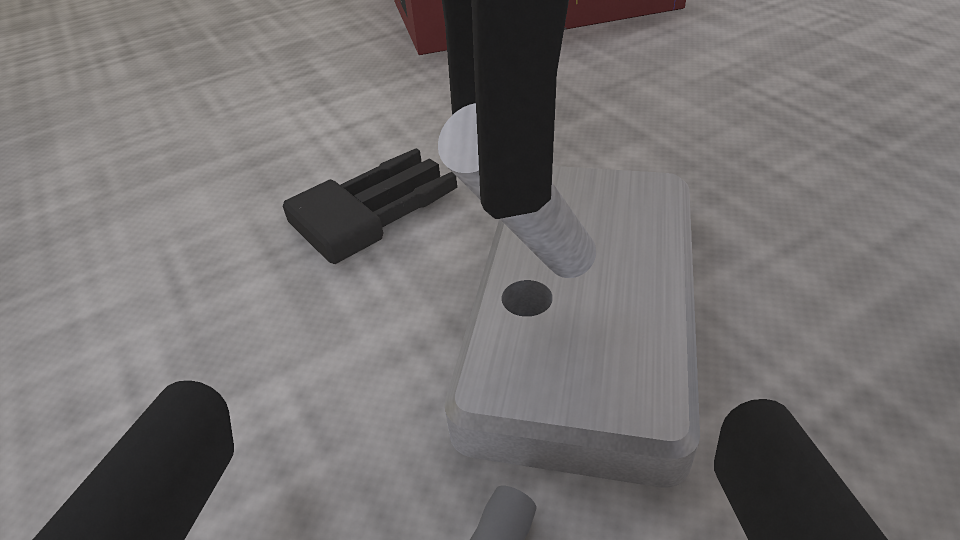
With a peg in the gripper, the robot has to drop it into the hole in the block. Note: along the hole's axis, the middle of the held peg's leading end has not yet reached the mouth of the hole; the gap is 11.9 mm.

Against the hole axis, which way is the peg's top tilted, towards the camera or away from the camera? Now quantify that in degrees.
29 deg towards

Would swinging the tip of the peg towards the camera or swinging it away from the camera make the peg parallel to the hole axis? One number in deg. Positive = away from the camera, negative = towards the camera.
-29
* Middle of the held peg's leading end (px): (570, 253)
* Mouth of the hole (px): (527, 297)
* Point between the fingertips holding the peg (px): (499, 179)
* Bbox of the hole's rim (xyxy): [501, 280, 552, 316]
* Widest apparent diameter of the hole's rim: 51 px
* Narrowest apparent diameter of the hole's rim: 36 px
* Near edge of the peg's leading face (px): (575, 277)
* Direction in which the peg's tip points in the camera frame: [0.39, 0.28, 0.87]
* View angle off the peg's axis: 24 deg
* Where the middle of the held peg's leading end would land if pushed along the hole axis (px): (568, 299)
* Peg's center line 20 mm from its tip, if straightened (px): (574, 160)
